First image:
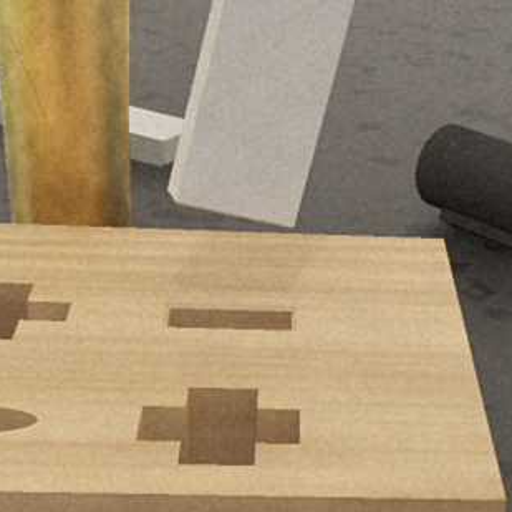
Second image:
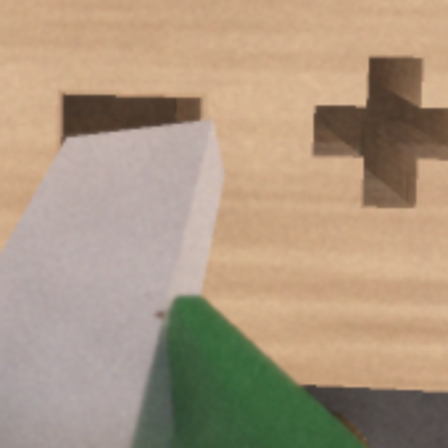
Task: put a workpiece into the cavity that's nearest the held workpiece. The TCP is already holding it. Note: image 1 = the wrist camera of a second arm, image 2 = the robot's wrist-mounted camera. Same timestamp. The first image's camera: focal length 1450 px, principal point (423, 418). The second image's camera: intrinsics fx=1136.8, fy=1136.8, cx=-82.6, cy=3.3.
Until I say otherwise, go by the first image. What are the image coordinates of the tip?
(230, 210)

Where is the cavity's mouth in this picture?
(230, 316)

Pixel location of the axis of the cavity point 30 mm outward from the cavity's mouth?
(231, 114)

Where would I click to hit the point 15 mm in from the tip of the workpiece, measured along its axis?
(256, 105)

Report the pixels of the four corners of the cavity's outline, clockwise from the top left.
(170, 304), (292, 307), (292, 329), (166, 325)

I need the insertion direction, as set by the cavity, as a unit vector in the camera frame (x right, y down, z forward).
[-0.07, 0.88, 0.47]

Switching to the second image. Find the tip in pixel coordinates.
(144, 154)

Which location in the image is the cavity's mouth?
(131, 125)

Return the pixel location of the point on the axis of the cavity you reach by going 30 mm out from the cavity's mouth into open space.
(157, 184)

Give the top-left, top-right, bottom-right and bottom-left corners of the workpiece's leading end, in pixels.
(67, 136), (213, 118), (224, 173), (79, 189)

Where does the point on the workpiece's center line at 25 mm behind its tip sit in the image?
(107, 251)

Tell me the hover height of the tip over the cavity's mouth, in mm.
16.1 mm

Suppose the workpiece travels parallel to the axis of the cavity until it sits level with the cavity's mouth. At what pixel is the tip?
(131, 126)

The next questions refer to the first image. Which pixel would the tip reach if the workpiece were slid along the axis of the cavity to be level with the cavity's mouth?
(229, 316)

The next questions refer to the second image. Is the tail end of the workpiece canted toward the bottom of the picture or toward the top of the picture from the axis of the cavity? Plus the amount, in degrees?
Down, 9°

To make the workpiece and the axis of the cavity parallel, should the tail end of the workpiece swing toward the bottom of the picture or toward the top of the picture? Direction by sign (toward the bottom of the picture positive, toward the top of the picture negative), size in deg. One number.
-9

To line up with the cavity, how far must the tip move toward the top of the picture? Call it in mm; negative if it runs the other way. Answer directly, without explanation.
0.1

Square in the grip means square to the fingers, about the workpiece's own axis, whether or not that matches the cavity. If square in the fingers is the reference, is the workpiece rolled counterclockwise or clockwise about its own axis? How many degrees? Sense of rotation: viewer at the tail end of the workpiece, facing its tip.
Counterclockwise, 15°

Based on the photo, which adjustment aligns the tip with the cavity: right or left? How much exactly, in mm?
Left, 0.1 mm

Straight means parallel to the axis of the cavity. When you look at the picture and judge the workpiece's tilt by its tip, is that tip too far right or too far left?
The tip is too far right.

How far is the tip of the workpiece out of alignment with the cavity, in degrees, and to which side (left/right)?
13 degrees, right

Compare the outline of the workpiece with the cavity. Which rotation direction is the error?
Counterclockwise

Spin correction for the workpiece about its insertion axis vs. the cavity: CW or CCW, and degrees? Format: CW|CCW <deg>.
CW 13

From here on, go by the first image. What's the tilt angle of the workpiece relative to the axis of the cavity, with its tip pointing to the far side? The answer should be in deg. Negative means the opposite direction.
-9
